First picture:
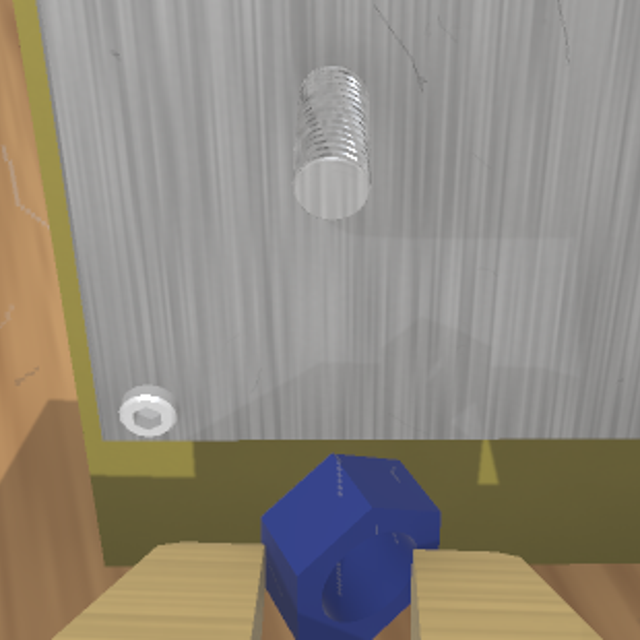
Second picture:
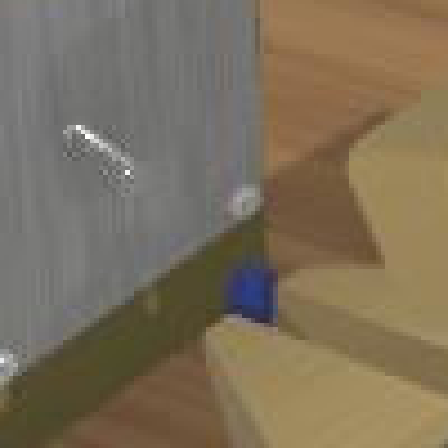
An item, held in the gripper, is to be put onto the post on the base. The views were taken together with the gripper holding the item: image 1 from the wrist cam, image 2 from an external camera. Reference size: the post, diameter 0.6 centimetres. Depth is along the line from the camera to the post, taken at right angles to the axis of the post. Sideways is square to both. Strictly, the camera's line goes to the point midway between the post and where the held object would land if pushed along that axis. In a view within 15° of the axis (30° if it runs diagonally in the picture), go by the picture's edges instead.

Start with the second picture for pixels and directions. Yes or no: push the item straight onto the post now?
No. Swing the item's back end 26 degrees down in the image and 14 degrees towards the camera, pivoting on its leading end. Move the item 5.6 mm up in the image and 8.1 mm towards the camera. Then slide it straight on.
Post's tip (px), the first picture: x=331, y=190
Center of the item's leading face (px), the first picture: x=329, y=517
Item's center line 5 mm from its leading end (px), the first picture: x=369, y=576
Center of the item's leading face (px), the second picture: x=235, y=297
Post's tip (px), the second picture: x=134, y=181
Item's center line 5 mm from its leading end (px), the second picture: x=267, y=302
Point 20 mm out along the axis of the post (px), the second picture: x=227, y=246
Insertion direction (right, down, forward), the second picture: [-0.60, -0.43, 0.67]
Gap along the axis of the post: 21.2 mm
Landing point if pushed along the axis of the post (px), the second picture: x=137, y=228
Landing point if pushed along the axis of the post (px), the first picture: x=333, y=292
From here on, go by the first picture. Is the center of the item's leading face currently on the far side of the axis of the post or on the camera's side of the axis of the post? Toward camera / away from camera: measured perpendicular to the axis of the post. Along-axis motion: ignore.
Far side
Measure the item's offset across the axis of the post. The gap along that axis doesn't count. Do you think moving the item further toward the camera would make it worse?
No
